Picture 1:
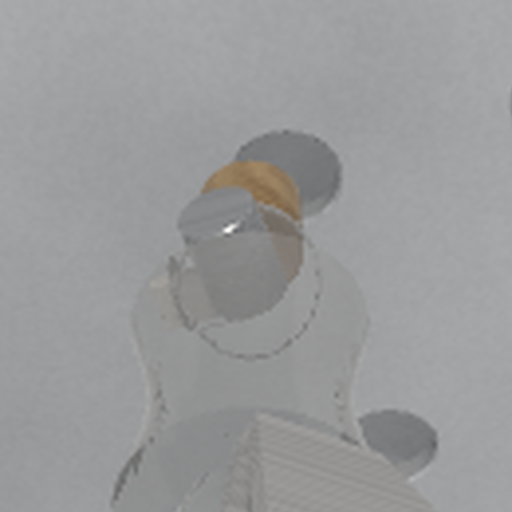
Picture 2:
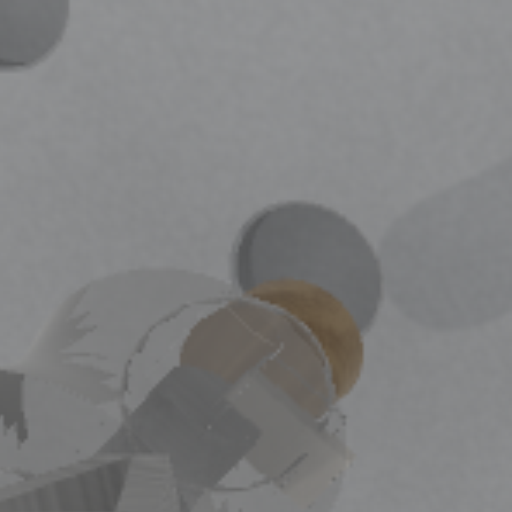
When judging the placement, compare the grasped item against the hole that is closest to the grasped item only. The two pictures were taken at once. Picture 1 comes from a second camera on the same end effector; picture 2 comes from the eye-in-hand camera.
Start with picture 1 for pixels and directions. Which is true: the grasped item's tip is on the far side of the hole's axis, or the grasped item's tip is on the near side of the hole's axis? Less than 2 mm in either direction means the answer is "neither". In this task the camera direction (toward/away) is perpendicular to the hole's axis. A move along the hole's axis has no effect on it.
neither

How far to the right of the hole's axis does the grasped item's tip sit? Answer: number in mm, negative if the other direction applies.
-3.4

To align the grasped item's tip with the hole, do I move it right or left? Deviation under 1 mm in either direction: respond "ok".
Right

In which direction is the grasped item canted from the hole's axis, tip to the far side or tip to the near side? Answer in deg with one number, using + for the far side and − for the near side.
0
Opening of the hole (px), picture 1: (285, 180)
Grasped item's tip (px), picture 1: (249, 201)
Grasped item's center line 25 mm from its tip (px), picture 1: (250, 382)
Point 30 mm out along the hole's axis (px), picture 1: (294, 393)
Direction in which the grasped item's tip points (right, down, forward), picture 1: [0.00, -0.51, 0.86]
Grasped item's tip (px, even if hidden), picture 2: (298, 343)
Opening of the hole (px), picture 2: (307, 278)
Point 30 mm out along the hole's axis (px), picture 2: (110, 407)
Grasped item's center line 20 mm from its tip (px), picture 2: (173, 435)
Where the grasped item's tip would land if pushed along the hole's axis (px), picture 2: (323, 325)
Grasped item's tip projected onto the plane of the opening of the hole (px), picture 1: (249, 172)

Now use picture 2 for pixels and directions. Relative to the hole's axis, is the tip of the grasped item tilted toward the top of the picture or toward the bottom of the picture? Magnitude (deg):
0°
